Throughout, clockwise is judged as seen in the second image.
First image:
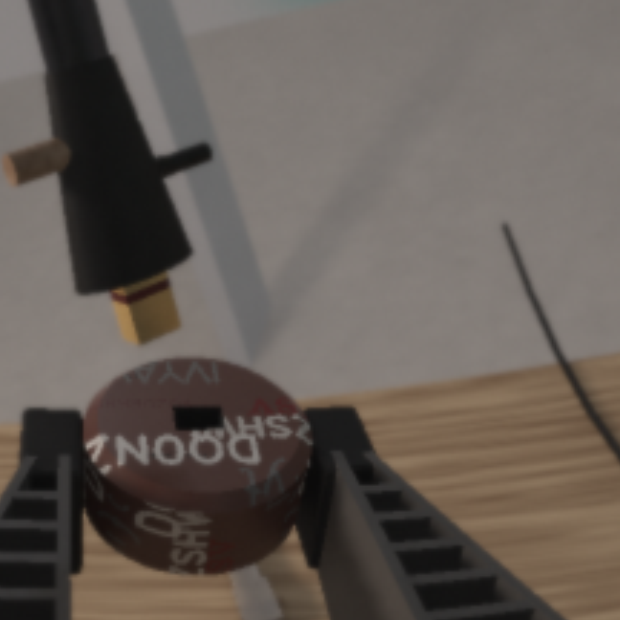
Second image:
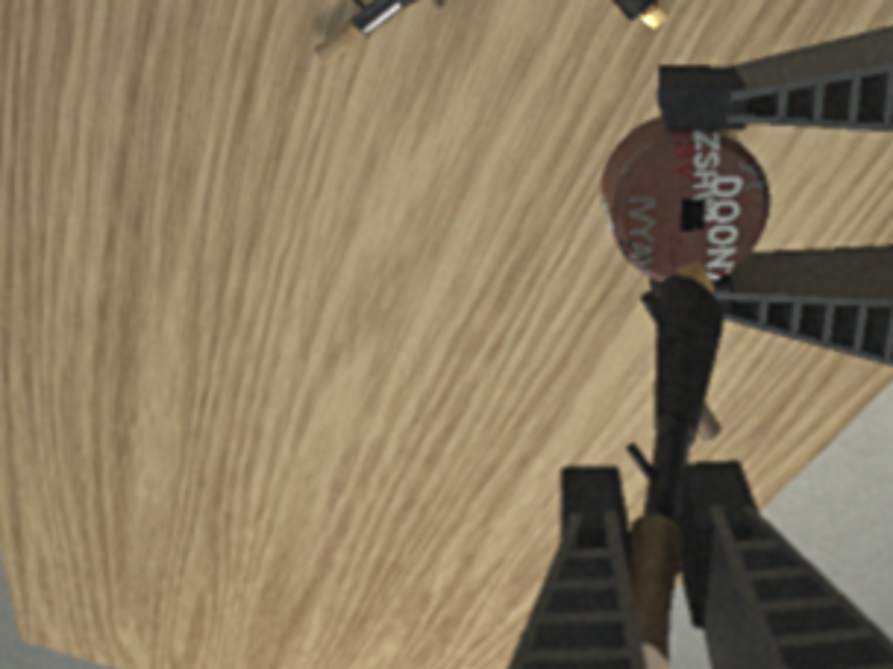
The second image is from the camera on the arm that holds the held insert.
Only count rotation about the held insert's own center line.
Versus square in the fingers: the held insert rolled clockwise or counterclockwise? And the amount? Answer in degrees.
Counterclockwise, 29°

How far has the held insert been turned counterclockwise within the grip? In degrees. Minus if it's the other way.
29
